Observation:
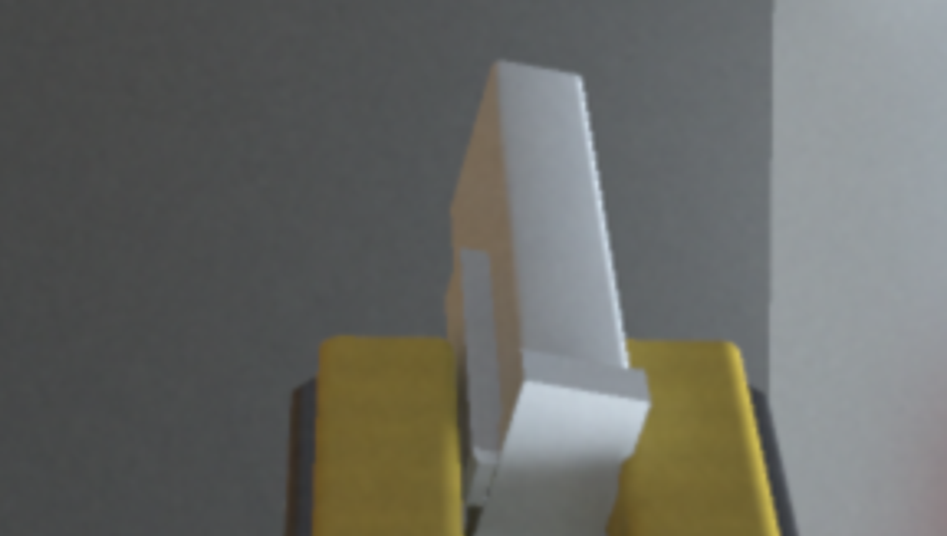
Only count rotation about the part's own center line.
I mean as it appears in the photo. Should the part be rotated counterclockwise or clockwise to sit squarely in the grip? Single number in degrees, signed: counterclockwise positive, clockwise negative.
12

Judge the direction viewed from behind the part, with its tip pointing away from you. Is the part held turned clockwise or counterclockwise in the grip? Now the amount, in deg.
Clockwise, 12°

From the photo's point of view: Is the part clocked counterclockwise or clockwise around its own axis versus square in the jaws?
Clockwise
